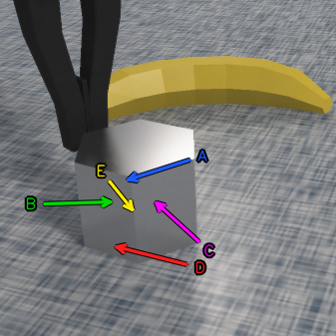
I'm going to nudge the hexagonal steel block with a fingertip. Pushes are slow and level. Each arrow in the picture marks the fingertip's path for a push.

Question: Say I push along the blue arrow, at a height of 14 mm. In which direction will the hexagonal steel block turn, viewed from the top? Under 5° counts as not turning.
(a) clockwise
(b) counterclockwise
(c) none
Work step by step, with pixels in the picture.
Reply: The push goes from [189, 160] to [128, 179].
In the picture, it goes mostly left.
The center of mass is at [139, 187]. Projected to the push's height, it's at [140, 203].
The push's line passes above the center of mass.
Pushing left, above the center of mass, turns it counterclockwise.
Answer: b
